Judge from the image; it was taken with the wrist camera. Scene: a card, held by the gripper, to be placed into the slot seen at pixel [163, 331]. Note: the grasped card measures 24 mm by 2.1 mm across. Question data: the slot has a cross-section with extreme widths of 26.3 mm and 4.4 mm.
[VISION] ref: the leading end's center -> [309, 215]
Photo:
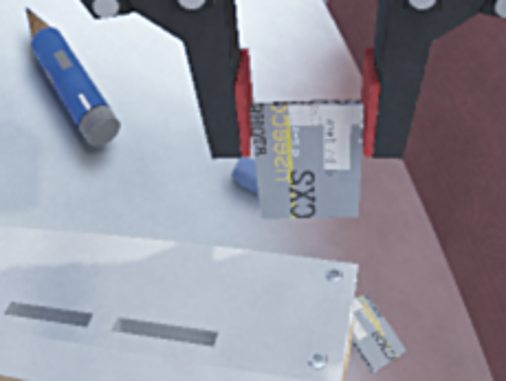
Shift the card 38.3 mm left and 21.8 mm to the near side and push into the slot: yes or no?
No. Tilt the card's rear end 2° right, pivoting on its leading end. Twist it 10° clockwise, as seen from its rear end. Then make that move, and slide it straight in.
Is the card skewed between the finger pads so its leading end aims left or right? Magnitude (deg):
1° right
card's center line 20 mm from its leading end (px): [307, 148]
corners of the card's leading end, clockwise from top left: [261, 214], [357, 212], [358, 217], [261, 219]
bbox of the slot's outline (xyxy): [111, 316, 219, 346]
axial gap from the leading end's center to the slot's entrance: 11.7 mm
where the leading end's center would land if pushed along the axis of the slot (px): [308, 249]
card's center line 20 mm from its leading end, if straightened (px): [311, 149]
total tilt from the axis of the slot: 3°
